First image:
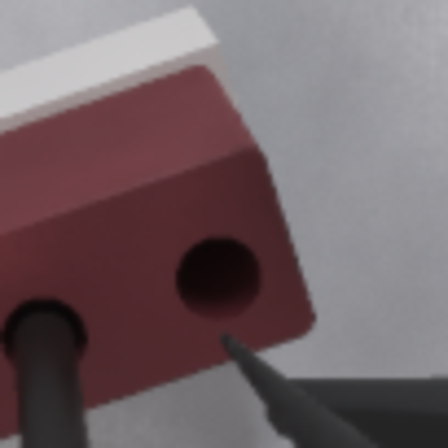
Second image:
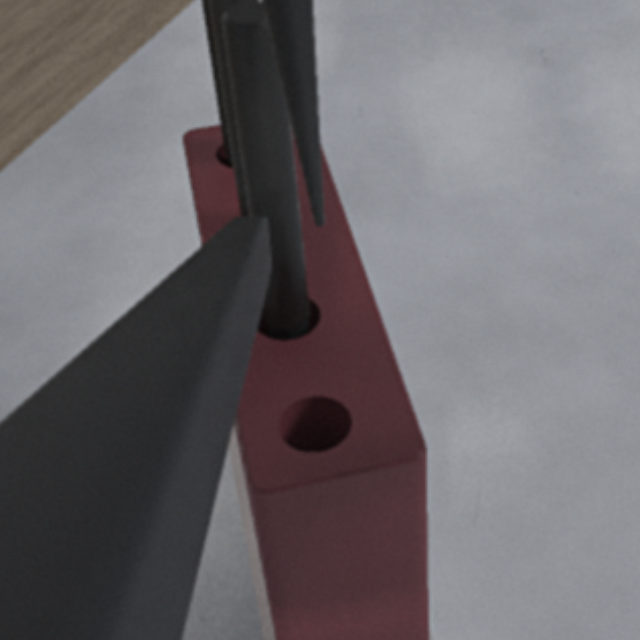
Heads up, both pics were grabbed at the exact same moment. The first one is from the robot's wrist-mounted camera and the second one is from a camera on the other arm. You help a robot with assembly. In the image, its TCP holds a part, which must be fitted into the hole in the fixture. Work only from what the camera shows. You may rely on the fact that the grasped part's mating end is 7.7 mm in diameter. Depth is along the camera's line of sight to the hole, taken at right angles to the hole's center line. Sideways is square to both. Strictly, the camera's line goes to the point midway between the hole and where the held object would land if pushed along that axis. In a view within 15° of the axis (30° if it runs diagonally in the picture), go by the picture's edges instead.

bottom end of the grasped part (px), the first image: (225, 338)
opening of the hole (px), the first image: (218, 278)
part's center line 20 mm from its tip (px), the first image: (271, 386)
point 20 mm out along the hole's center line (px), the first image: (234, 316)
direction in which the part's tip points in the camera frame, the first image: [-0.28, -0.43, 0.86]
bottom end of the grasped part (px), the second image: (319, 222)
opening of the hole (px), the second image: (315, 423)
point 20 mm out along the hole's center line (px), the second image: (306, 340)
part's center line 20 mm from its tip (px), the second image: (305, 125)
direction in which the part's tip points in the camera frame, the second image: [0.03, 0.64, 0.77]
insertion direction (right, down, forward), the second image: [0.01, 0.76, 0.65]
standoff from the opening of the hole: 41 mm
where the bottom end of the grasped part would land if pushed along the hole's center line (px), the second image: (336, 408)
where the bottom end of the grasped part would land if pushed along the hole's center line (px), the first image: (194, 257)

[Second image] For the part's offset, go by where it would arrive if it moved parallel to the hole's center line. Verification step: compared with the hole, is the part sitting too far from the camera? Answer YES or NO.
YES

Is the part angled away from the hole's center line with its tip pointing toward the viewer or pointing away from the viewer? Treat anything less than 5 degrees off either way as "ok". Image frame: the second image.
away

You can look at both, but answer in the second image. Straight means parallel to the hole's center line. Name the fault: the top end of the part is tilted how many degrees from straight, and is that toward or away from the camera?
9 degrees toward the camera

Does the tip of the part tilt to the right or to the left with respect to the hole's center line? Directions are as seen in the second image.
right

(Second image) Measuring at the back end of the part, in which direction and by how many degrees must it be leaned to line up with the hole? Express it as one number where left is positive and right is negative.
-2°

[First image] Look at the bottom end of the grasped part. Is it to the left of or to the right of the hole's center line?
left

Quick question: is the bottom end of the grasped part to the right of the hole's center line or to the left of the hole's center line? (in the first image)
left
